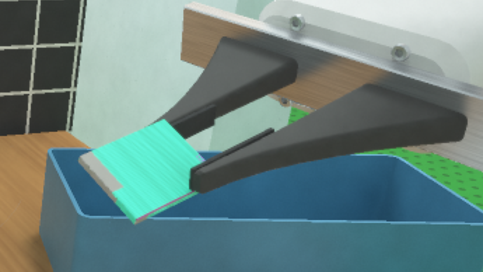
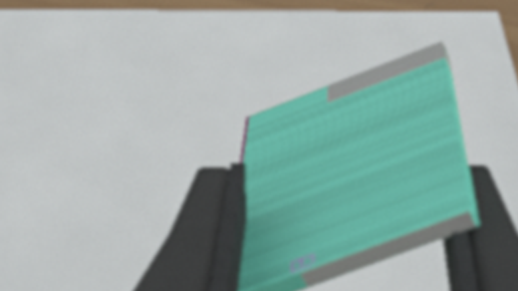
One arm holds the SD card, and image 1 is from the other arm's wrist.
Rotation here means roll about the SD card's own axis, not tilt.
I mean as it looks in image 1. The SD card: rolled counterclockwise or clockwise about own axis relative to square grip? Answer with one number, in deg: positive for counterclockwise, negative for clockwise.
-23
